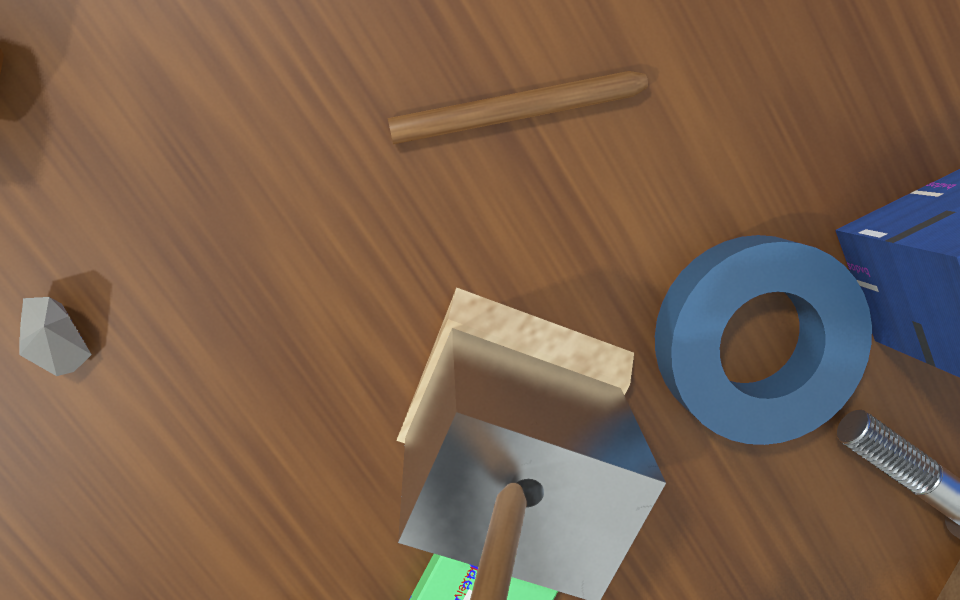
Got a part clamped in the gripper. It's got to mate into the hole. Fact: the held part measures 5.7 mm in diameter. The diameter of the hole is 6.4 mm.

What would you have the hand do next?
Swing the part's rear end 15° right and 4° closer to the camera, pivoting on its tip. Shift the part 2.3 mm right and 2.4 mm farther from the camera. Then guide it straight in.
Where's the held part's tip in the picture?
[514, 489]
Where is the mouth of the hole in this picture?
[527, 493]
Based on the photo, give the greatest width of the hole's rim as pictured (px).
34
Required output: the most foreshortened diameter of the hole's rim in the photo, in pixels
28
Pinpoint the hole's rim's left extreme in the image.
[510, 495]
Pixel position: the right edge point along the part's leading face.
[522, 489]
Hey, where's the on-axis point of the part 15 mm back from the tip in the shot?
[500, 546]
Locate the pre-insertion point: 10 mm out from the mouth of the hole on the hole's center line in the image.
[533, 525]
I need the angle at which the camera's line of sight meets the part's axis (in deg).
40
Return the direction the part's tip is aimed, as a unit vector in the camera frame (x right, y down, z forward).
[0.19, -0.44, 0.88]
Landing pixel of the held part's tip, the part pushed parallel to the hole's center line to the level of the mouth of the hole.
[513, 484]
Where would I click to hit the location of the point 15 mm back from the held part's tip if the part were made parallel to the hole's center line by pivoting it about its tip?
[522, 540]
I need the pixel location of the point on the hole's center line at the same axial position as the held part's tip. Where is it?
[528, 498]
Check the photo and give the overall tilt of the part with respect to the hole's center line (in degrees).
15
